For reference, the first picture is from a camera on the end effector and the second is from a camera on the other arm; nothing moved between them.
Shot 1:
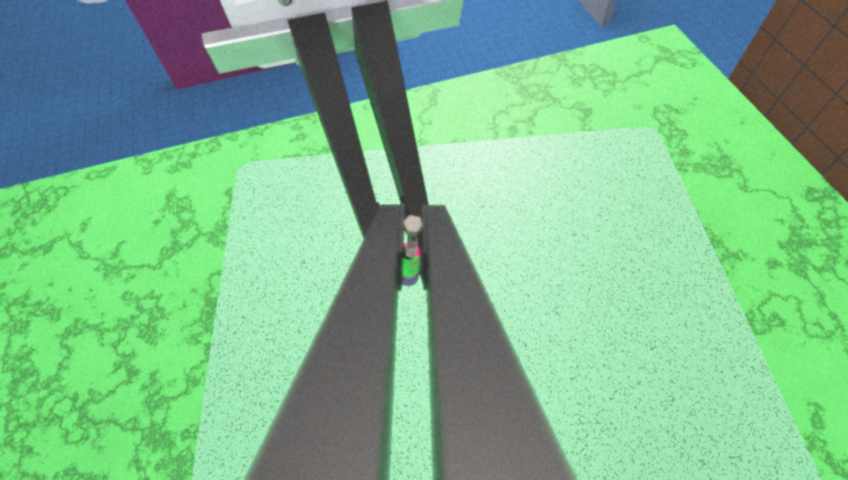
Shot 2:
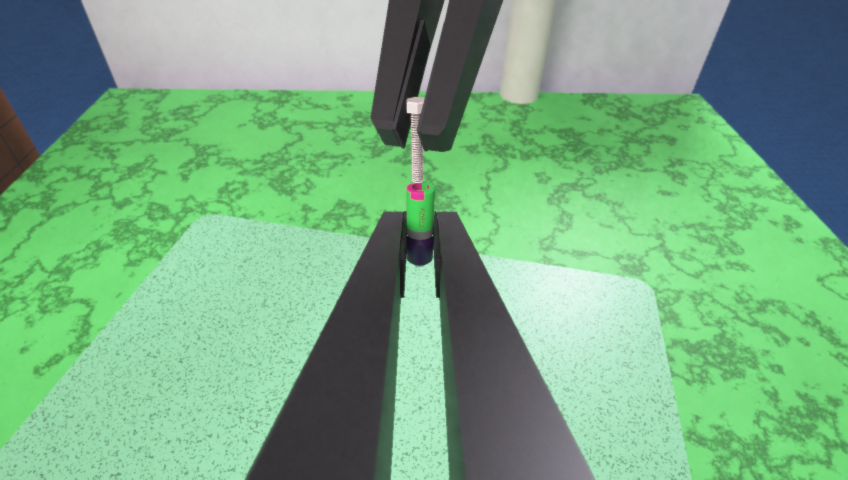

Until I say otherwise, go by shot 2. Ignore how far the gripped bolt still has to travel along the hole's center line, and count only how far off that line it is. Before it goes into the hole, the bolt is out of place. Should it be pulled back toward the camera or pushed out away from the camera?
Pulled back
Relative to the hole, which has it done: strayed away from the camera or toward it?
away
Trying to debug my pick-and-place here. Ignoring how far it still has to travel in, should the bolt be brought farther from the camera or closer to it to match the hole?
Closer
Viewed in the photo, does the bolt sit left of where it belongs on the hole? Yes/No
Yes
